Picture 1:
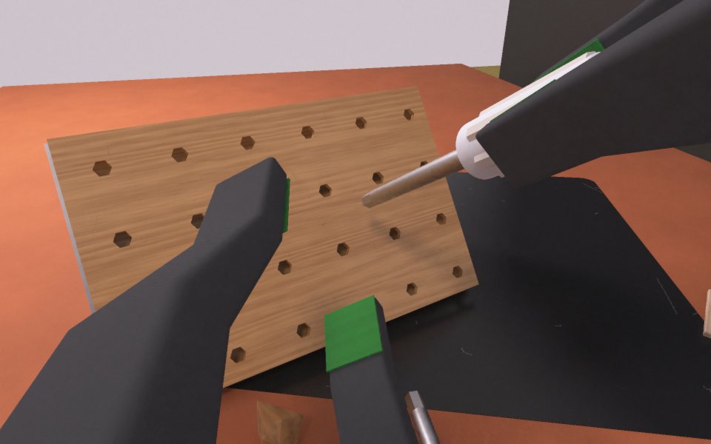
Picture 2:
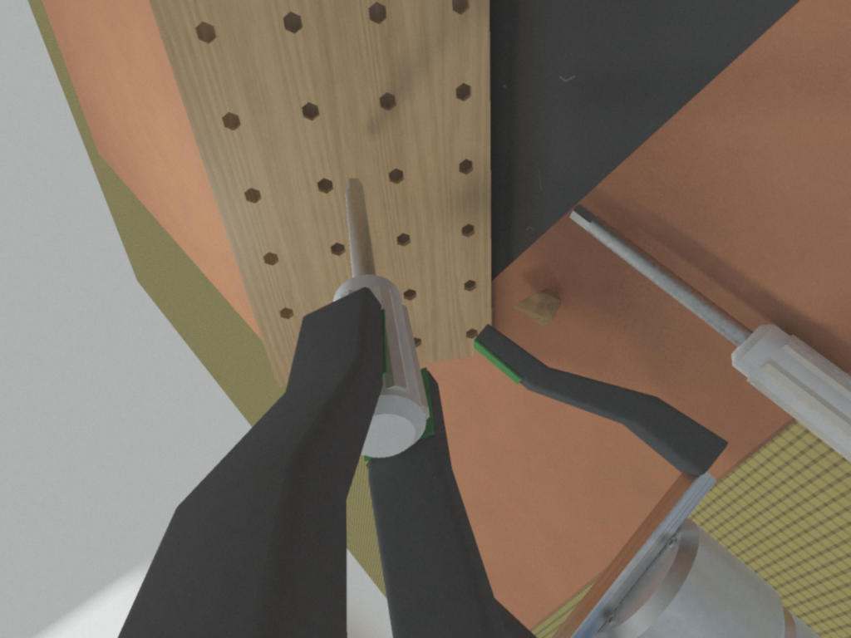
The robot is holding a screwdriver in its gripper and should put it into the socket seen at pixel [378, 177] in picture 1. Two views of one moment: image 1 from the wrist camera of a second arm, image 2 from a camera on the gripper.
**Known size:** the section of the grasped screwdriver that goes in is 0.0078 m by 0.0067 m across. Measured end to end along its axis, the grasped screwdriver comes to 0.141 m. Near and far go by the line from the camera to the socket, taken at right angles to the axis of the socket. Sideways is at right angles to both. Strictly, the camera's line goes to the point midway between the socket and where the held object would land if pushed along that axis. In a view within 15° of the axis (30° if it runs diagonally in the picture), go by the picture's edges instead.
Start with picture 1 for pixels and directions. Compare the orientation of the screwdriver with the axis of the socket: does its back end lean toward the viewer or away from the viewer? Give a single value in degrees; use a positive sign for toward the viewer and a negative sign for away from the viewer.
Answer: 0
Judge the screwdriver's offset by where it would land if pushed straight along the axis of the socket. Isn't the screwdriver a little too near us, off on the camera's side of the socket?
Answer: Yes
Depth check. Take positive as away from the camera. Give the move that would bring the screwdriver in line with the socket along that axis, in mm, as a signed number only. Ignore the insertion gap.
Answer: +27
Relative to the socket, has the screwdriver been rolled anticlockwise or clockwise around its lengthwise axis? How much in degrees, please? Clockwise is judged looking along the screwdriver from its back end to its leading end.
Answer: 23° anticlockwise
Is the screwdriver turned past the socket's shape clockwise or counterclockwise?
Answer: counterclockwise
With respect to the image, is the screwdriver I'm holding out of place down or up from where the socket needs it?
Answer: down
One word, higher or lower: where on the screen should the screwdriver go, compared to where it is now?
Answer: higher
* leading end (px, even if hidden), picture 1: [367, 201]
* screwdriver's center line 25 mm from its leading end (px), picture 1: [391, 190]
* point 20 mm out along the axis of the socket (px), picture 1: [395, 169]
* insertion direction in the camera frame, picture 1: [-0.42, 0.16, 0.90]
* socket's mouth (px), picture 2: [310, 111]
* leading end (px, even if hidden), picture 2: [353, 185]
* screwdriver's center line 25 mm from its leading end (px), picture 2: [356, 211]
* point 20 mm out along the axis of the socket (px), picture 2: [309, 126]
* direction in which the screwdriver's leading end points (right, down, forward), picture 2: [-0.15, -0.60, 0.79]
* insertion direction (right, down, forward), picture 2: [-0.15, -0.60, 0.79]
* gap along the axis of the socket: 25 mm
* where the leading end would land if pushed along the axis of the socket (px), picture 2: [350, 162]
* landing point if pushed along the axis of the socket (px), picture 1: [347, 210]
